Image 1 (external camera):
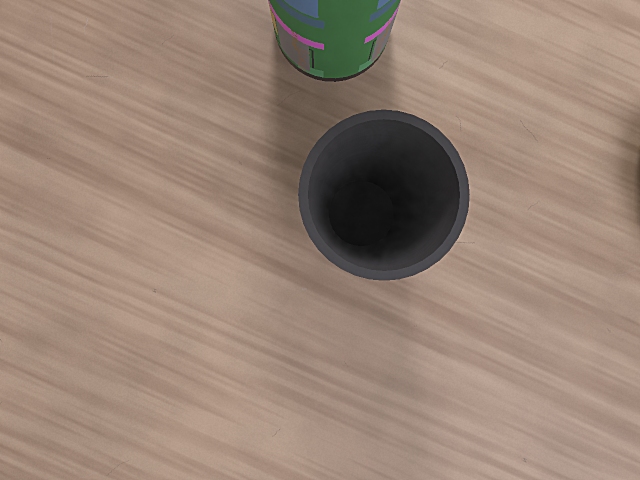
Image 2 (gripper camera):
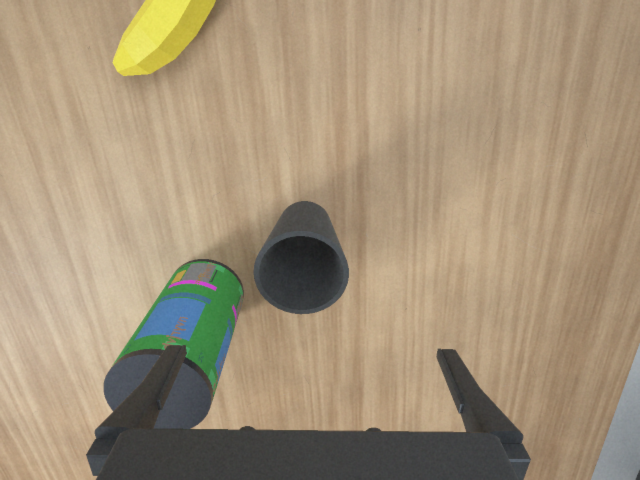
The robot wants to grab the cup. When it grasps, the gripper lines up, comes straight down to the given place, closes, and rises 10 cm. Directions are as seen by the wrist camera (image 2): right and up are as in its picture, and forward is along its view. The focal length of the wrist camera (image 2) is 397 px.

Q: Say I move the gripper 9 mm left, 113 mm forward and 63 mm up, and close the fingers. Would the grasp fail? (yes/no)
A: yes
